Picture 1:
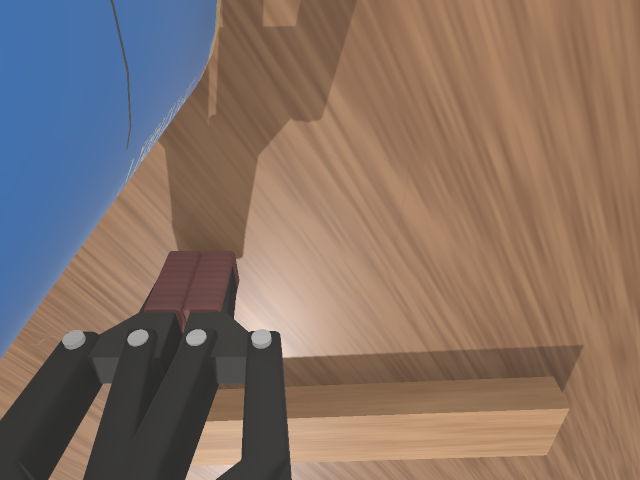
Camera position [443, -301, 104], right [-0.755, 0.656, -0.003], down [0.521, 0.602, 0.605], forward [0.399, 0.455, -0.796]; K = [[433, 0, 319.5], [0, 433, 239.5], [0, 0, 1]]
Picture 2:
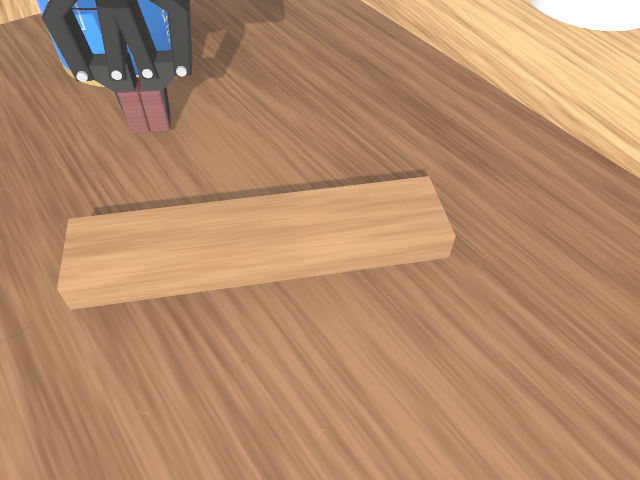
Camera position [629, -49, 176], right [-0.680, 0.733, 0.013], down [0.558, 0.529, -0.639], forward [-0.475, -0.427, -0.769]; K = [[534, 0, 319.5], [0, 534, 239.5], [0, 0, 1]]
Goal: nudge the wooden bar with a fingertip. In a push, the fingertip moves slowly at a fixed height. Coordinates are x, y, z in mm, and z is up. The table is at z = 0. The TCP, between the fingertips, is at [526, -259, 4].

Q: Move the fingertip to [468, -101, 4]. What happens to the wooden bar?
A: It slides, and turns clockwise by about 10° (seen from above).

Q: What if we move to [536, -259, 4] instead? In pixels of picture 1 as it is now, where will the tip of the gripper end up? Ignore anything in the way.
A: [183, 283]
